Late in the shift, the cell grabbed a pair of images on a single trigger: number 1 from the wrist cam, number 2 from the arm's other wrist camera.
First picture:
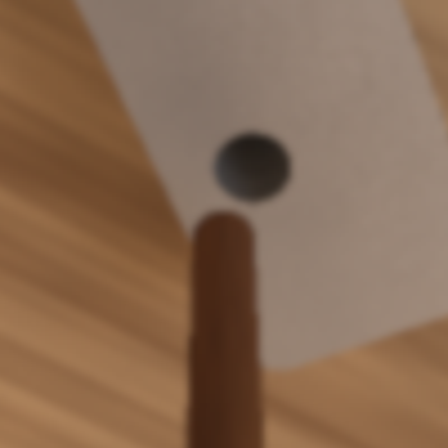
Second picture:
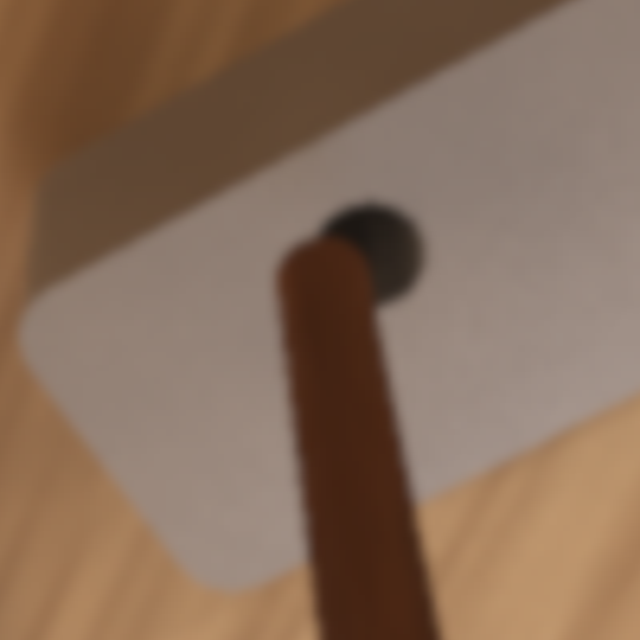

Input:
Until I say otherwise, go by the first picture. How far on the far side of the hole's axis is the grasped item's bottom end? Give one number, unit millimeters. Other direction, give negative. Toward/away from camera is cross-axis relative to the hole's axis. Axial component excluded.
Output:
+4
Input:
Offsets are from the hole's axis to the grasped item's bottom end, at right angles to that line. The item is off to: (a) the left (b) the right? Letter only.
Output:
a
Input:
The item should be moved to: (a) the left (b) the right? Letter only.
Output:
b
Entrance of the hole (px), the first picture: (252, 168)
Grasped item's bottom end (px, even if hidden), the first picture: (223, 233)
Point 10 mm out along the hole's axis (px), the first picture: (254, 211)
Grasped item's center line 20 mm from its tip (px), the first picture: (224, 335)
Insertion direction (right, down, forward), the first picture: [-0.06, -0.48, 0.88]
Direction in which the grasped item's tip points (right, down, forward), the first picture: [-0.06, -0.48, 0.88]
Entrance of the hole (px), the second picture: (368, 256)
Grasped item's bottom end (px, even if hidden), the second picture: (321, 274)
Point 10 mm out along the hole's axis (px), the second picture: (381, 320)
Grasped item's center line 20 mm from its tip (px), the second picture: (344, 418)
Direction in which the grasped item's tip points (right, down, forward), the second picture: [-0.12, -0.59, 0.80]
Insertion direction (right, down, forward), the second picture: [-0.12, -0.59, 0.80]
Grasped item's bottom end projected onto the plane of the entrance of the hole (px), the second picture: (313, 224)
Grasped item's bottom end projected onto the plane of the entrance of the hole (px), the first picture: (223, 198)
